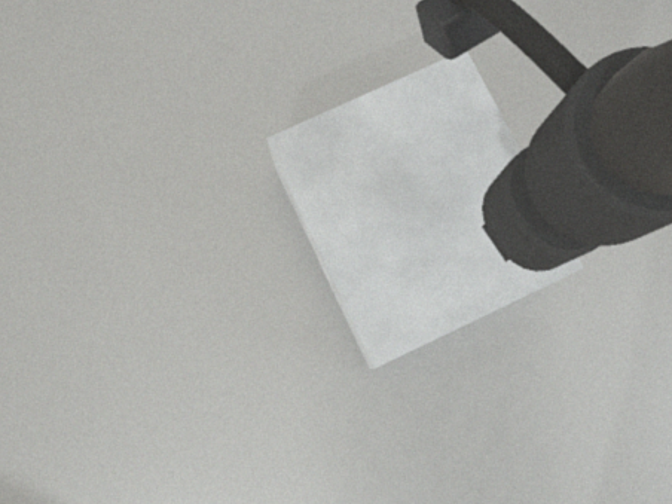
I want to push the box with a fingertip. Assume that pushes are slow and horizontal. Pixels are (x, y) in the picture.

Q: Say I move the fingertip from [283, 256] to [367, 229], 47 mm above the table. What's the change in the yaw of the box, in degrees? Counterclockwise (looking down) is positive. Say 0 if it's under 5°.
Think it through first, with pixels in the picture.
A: In the picture, it goes mostly right.
The center of mass is at [416, 214].
The push's line passes through the center of mass.
Pushing right, through the center of mass, slides it with almost no turn.
Answer: 0
